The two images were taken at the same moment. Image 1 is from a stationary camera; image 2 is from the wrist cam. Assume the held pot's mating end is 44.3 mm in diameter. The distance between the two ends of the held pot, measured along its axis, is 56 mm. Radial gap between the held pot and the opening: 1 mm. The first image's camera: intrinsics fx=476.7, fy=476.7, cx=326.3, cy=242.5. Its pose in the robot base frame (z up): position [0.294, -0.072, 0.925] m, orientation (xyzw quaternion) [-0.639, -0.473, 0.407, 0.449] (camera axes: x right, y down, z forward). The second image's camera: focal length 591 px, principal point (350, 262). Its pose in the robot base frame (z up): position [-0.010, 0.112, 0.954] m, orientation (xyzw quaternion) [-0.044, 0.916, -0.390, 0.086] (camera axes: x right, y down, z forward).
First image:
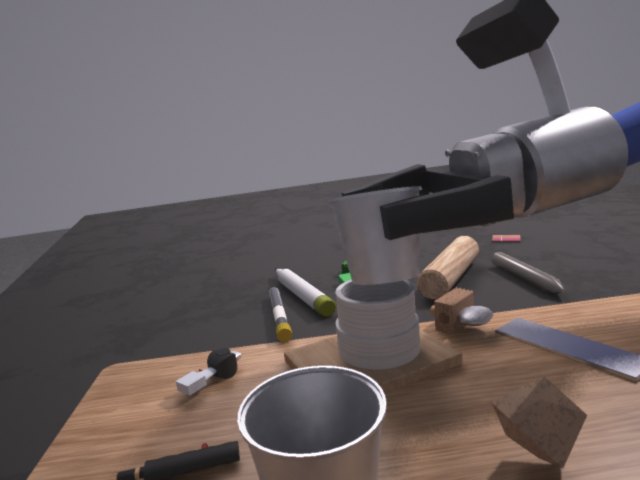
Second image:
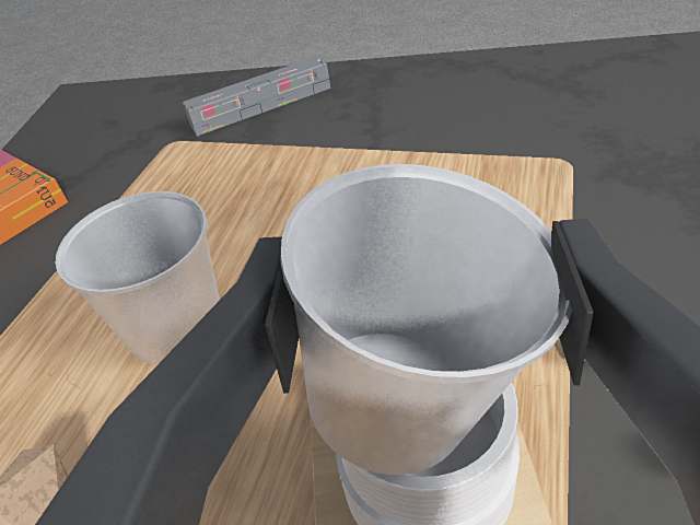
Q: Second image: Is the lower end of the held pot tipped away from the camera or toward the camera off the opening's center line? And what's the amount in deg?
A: away, 3 degrees
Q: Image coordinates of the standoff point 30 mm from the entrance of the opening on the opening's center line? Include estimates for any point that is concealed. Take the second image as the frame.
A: (417, 334)
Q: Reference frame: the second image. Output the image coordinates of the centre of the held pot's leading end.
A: (388, 397)
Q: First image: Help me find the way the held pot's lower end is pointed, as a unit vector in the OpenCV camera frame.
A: [0.14, 0.99, 0.04]
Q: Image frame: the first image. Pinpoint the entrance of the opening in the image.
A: (374, 288)
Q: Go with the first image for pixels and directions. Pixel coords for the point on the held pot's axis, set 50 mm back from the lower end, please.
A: (375, 203)
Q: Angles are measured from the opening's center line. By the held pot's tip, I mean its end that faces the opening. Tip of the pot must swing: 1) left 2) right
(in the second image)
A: 2
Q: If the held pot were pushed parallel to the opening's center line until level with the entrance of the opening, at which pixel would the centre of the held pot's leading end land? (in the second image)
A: (390, 415)
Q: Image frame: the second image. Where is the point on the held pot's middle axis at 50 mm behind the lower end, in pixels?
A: (422, 273)
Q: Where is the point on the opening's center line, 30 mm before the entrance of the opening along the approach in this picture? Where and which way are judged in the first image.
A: (371, 246)
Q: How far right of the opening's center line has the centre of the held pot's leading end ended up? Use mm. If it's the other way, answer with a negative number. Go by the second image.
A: -9.5
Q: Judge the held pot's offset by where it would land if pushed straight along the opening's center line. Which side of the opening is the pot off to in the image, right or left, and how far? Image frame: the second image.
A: Left, 9.5 mm
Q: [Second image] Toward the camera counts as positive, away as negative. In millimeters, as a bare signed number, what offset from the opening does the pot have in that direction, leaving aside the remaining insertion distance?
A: 3.9
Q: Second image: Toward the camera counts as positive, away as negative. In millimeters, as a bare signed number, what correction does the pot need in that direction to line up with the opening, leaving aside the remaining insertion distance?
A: -3.9
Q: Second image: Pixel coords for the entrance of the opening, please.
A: (422, 400)
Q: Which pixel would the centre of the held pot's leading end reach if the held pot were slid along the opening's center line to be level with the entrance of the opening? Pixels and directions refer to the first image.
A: (386, 291)
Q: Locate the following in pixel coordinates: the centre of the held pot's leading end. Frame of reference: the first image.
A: (385, 278)
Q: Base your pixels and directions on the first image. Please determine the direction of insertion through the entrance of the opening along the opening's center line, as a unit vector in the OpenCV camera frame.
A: [0.10, 0.96, 0.27]
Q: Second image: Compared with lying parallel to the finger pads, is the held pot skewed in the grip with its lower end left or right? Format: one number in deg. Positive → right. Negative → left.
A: -13
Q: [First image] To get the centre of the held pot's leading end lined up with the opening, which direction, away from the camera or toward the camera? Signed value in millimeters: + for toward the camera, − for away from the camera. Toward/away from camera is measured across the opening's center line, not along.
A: -6.7
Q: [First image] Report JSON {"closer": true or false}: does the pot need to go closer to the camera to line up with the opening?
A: {"closer": false}
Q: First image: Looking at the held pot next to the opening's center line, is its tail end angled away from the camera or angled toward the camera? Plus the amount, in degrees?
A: away, 13 degrees
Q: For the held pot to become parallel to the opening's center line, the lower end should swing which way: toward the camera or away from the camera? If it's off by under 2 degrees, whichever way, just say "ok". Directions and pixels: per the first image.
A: away
